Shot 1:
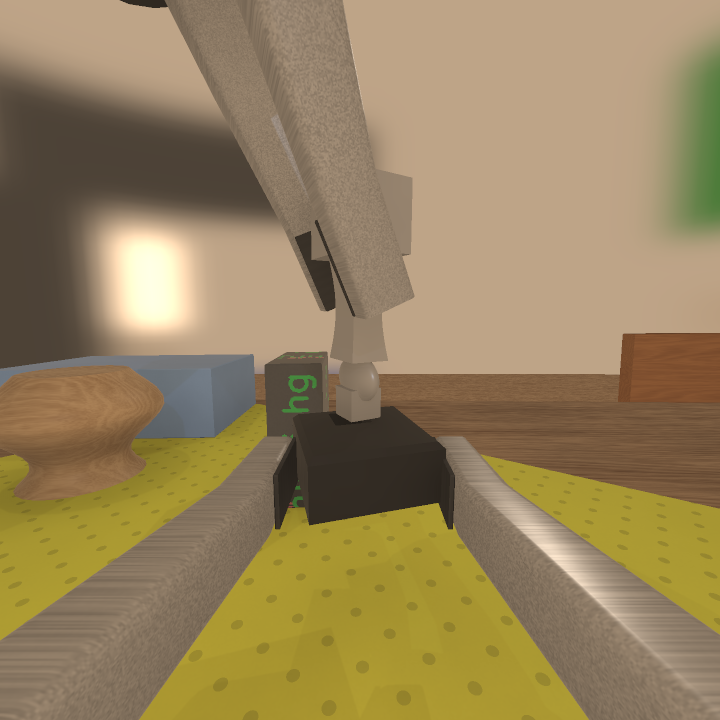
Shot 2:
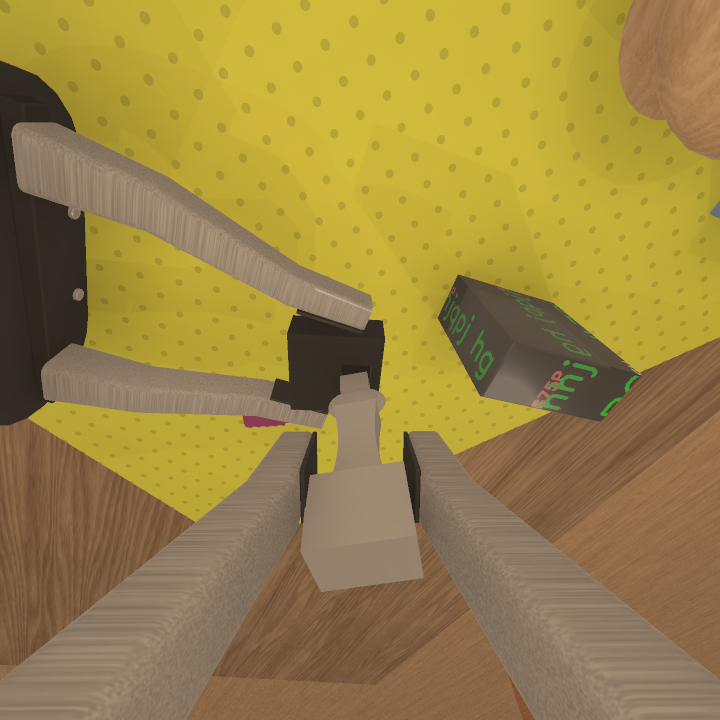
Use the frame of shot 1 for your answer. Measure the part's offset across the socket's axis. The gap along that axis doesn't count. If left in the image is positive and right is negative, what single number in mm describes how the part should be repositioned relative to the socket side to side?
+2.5 mm
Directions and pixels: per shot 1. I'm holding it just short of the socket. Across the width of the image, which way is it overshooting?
To the right.
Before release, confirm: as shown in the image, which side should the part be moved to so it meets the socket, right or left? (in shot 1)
Left
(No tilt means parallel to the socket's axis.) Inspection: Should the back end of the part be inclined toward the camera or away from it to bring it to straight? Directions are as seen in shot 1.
The back end should be inclined 2° toward the camera.
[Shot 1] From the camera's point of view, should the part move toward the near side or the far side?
Toward the near side.
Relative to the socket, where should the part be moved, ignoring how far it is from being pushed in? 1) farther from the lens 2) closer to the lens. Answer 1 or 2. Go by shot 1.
2
